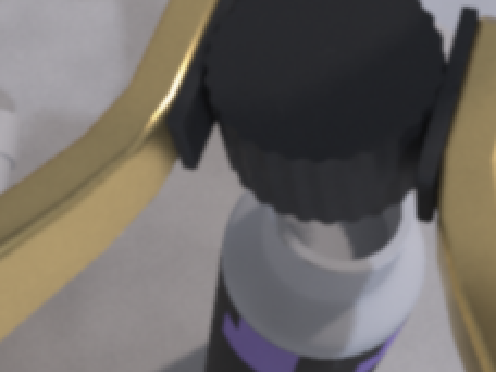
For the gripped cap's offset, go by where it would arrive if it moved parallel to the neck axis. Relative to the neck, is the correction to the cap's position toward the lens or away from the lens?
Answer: Away from the lens
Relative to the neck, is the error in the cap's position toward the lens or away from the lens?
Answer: Toward the lens
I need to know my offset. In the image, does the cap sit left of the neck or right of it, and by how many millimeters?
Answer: Left of it, 4.2 mm
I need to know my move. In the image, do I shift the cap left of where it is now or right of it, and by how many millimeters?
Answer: Right of it, 4.2 mm
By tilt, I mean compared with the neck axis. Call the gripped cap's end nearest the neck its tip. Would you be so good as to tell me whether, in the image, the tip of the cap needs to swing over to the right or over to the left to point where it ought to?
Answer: It needs to swing 13° over to the left.
